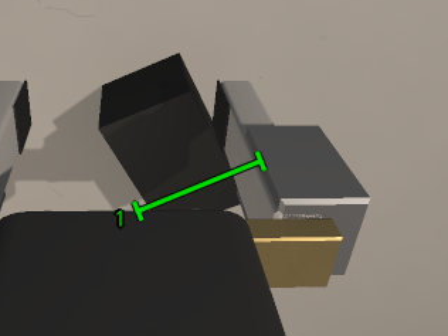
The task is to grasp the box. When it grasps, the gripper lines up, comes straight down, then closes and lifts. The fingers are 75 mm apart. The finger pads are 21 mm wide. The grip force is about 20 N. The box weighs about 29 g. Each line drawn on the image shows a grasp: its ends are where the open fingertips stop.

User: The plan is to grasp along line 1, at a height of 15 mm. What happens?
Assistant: It's held firmly, and lifts cleanly.
